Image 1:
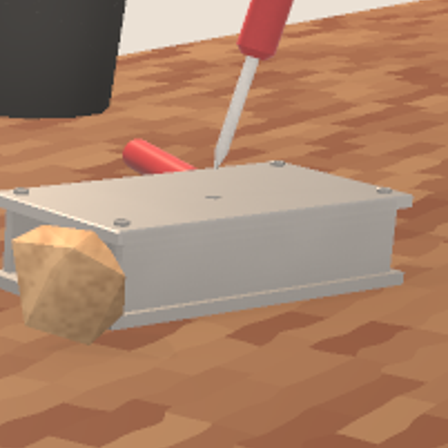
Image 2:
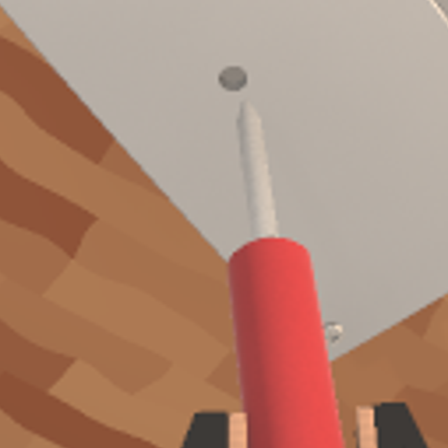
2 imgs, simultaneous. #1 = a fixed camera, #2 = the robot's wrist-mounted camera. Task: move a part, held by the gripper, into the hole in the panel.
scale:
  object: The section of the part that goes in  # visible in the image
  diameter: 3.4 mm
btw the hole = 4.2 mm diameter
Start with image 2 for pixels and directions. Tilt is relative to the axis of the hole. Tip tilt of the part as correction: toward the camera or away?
As correction, the tip should be tilted 14° away from the camera.
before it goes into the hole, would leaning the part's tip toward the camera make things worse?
yes
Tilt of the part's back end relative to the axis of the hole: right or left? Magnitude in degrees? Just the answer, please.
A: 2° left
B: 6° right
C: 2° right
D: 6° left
B
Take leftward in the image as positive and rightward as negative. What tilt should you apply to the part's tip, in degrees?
-6°
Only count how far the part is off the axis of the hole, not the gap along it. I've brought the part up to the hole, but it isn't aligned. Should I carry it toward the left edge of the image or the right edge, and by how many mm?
The left edge, 2 mm
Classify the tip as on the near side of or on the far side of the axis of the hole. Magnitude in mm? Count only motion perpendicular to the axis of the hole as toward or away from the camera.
0 mm
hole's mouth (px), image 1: (213, 197)
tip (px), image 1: (214, 170)
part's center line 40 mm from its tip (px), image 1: (264, 22)
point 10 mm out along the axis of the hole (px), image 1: (216, 159)
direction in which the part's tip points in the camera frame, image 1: [-0.28, 0.93, 0.24]
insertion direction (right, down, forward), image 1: [-0.03, 0.95, 0.32]
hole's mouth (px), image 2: (233, 78)
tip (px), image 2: (245, 98)
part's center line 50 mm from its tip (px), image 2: (284, 374)
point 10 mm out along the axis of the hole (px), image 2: (232, 108)
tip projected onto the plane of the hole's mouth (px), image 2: (245, 79)
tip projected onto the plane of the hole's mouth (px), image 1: (212, 195)
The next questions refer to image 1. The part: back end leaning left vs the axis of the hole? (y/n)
no
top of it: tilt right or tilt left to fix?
left
